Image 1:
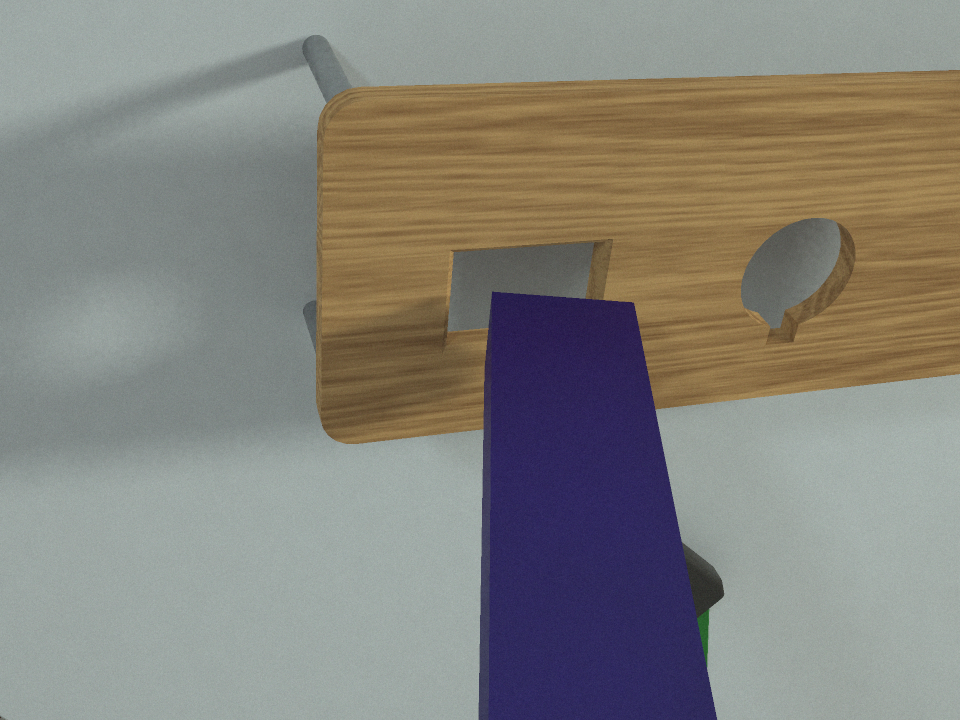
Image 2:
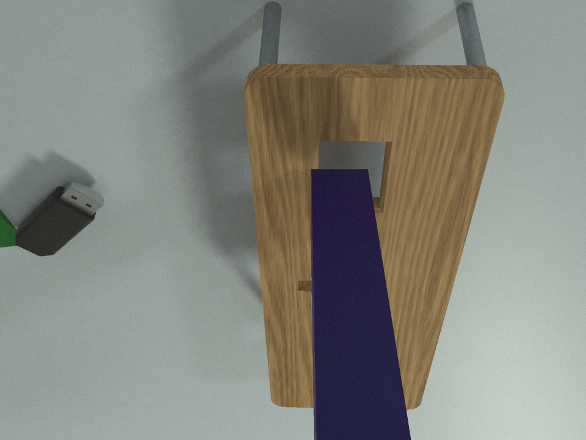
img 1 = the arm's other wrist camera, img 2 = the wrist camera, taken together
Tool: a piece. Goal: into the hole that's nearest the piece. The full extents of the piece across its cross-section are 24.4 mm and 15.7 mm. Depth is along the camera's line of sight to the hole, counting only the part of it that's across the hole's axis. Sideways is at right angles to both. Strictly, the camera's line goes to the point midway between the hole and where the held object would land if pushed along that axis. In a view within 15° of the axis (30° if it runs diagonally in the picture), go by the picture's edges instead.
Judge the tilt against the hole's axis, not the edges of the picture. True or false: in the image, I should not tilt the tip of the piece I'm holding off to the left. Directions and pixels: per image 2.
True
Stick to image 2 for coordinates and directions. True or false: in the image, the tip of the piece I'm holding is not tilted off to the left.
False
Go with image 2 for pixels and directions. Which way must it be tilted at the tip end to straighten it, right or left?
right
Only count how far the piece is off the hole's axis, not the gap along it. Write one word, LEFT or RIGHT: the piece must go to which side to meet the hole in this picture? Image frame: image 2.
RIGHT
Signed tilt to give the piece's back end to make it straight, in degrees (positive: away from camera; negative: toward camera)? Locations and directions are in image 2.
+17°
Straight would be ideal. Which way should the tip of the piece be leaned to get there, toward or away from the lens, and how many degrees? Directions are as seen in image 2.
Toward the lens, 17°
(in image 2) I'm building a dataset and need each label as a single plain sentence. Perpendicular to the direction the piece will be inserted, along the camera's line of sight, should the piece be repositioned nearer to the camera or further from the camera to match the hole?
It should be repositioned nearer to the camera.
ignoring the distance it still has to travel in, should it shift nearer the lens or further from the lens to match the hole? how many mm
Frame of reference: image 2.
nearer the lens, 3.3 mm
